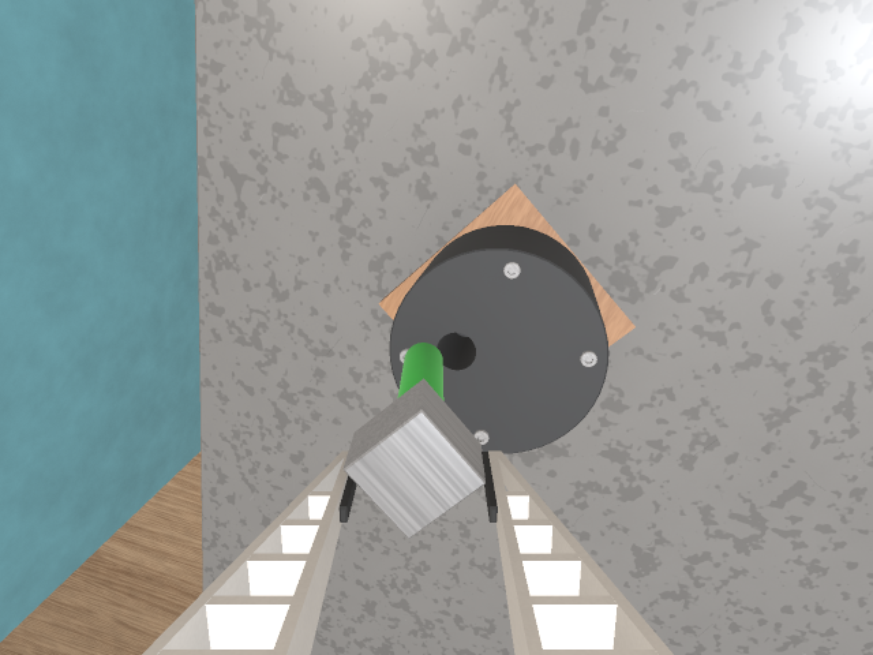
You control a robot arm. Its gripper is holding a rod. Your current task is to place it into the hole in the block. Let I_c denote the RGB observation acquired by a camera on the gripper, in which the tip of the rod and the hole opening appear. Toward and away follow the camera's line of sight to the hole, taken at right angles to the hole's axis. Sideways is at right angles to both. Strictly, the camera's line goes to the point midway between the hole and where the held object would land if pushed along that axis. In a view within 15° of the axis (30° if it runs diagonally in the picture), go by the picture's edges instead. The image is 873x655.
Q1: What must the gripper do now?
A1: Tilt the rod's back end 7° left and 6° away from the camera, pivoting on its tip. Move the rod 10.6 mm right and 7.3 mm towards the camera. Then slide it straight in.
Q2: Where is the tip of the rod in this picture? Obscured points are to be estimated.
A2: [423, 360]
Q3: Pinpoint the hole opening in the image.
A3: [456, 351]
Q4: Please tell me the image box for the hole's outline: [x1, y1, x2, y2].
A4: [436, 332, 476, 370]
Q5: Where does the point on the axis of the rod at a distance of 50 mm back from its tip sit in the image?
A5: [420, 407]
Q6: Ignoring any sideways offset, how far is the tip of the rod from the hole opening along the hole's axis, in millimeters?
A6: 4.5 mm
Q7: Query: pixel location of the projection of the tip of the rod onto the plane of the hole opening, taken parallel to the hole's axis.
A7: [425, 356]
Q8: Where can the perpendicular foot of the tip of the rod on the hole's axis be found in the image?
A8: [454, 355]
